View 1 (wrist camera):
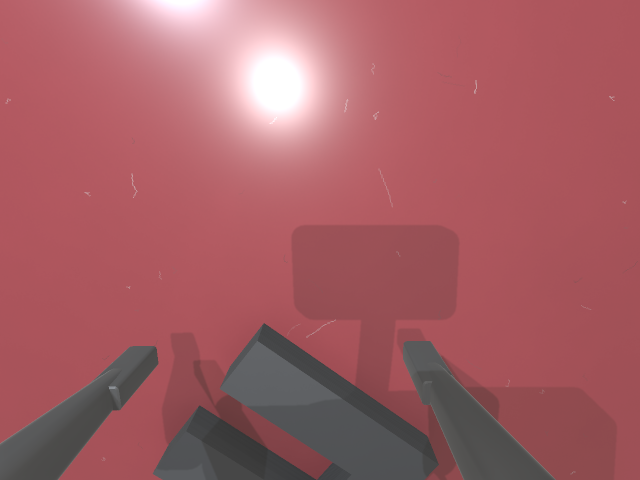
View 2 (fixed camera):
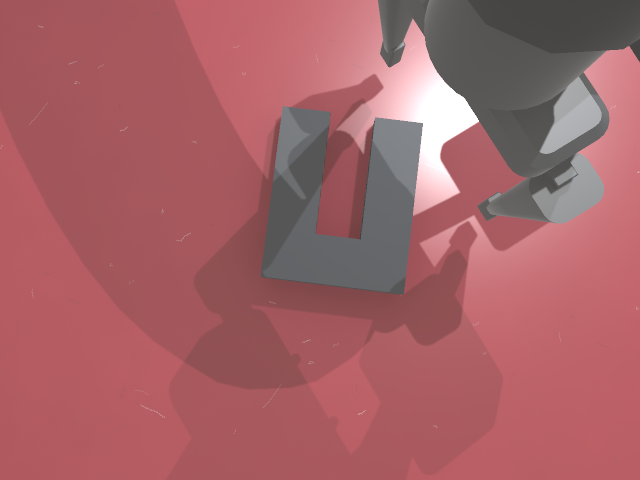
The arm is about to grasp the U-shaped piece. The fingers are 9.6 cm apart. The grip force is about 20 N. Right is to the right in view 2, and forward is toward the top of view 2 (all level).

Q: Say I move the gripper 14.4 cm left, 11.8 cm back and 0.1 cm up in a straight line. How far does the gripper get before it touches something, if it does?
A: All the way
